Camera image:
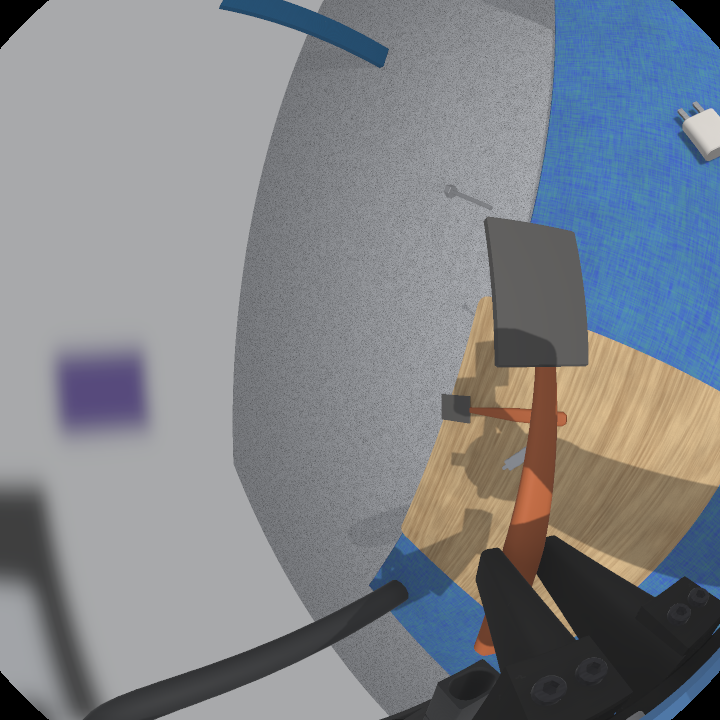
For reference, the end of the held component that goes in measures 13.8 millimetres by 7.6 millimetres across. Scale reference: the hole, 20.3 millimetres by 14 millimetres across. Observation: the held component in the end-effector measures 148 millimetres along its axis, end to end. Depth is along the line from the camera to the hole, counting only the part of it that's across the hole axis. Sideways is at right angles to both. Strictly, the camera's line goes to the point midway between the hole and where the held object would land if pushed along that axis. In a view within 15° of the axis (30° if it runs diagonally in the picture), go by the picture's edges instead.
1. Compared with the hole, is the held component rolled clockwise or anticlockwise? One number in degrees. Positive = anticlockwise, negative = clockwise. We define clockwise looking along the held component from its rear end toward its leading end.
-23
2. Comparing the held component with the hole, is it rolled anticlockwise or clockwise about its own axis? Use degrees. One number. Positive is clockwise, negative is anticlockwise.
23
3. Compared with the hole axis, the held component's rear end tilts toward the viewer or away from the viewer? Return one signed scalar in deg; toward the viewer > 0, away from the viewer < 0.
0
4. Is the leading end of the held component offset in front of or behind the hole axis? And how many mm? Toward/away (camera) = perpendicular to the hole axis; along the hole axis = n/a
9.2 mm behind
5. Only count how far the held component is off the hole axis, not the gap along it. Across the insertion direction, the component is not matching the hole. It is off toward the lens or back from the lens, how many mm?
Back from the lens, 9.2 mm.
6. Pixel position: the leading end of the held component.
[488, 650]
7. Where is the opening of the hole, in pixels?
[472, 683]
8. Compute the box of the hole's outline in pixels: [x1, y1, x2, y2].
[448, 666, 496, 700]
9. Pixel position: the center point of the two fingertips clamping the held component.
[516, 558]
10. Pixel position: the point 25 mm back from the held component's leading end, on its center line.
[504, 611]
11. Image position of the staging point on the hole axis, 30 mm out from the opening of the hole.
[490, 644]
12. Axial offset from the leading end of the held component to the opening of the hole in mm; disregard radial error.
13.9 mm
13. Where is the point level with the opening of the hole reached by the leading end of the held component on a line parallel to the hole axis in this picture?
[481, 667]
